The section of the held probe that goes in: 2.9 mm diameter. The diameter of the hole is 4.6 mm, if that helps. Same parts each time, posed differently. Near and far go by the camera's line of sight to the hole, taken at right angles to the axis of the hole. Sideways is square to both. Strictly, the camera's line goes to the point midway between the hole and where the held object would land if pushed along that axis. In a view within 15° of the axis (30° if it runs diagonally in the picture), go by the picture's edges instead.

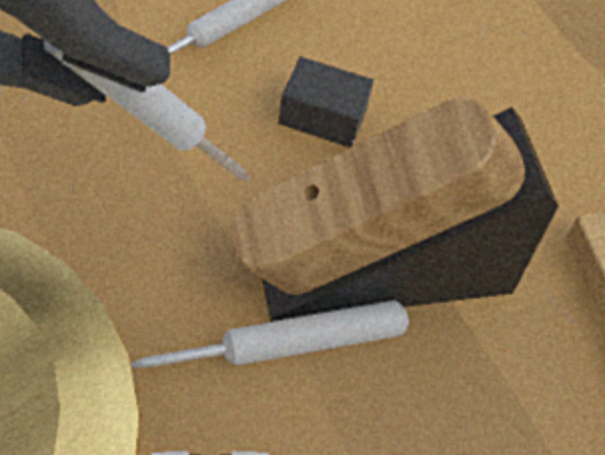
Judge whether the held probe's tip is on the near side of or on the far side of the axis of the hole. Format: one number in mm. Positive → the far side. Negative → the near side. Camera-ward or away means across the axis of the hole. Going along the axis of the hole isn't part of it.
5
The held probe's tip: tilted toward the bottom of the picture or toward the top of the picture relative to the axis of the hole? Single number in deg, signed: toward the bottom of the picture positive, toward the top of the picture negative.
0.9

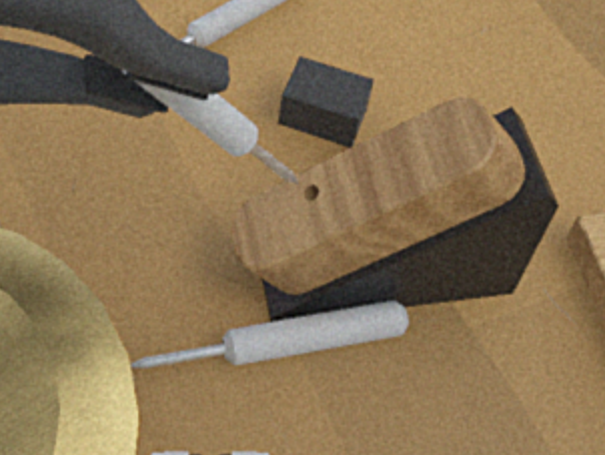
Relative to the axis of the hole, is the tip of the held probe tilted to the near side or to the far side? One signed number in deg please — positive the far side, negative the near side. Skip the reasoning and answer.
0.0
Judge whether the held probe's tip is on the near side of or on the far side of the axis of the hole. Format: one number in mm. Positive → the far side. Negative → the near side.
4
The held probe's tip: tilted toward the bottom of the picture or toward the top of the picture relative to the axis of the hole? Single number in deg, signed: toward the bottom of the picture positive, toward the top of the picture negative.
0.0

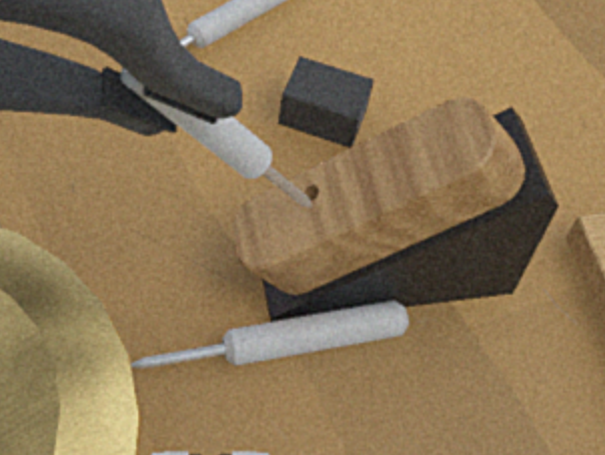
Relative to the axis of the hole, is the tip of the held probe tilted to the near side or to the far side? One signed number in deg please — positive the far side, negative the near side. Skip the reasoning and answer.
-1.5
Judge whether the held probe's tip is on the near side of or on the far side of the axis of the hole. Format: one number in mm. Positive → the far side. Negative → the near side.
-3
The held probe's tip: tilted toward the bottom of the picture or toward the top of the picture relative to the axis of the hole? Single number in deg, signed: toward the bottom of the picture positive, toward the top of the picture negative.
0.8

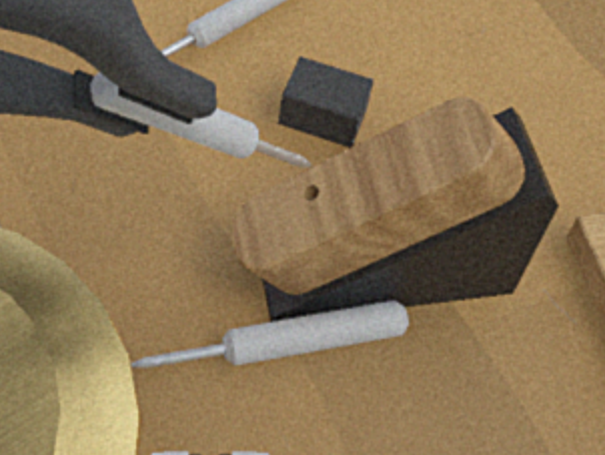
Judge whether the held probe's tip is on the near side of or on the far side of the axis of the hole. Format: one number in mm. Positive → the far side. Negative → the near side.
5
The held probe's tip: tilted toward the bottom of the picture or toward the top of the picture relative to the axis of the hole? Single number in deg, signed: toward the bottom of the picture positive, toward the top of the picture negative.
-11.7

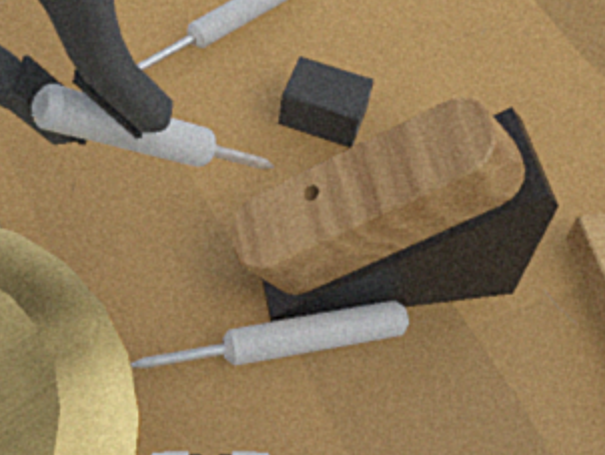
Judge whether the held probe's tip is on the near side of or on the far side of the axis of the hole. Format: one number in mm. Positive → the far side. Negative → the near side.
3
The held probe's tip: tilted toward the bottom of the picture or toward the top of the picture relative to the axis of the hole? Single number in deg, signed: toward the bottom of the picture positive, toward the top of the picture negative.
-14.6

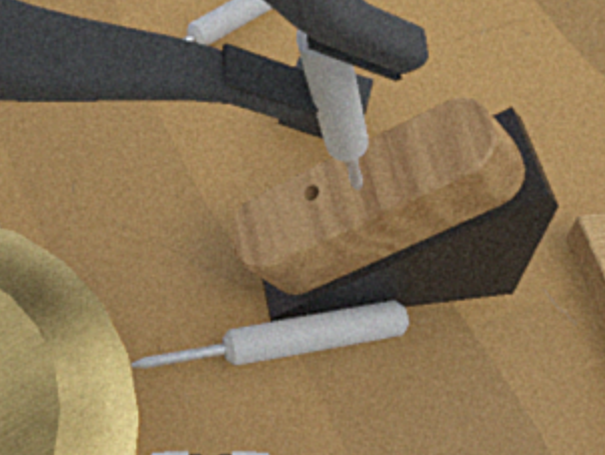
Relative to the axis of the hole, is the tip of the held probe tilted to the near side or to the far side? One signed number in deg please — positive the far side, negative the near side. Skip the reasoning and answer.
17.8
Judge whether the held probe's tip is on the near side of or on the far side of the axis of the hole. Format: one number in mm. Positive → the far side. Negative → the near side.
-18
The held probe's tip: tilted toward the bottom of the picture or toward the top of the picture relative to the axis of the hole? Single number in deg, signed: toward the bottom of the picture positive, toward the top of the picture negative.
12.9

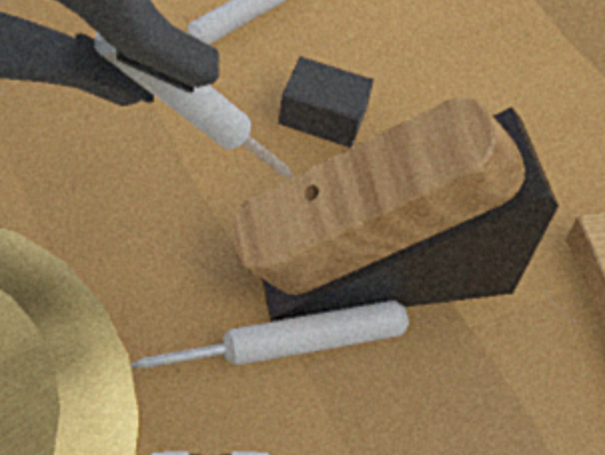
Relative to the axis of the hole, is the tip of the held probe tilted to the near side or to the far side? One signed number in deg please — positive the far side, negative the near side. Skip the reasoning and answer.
0.0
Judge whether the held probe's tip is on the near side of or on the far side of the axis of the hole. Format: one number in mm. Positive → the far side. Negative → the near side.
0
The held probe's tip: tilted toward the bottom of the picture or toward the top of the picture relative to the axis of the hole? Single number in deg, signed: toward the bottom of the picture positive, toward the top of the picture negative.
0.0

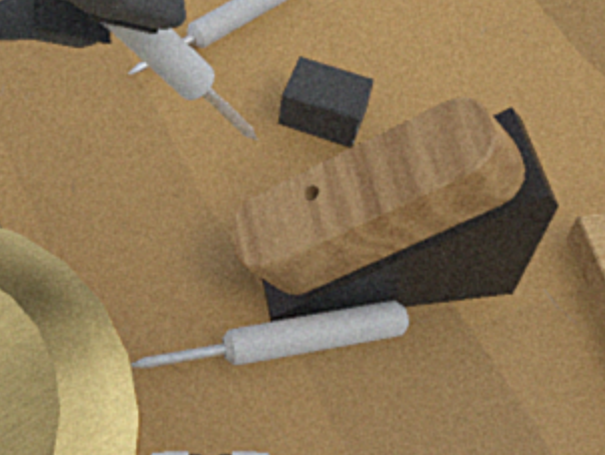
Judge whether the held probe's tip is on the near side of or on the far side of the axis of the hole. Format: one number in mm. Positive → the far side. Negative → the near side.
2
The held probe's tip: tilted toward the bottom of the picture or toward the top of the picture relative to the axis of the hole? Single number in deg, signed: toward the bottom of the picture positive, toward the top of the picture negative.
3.2
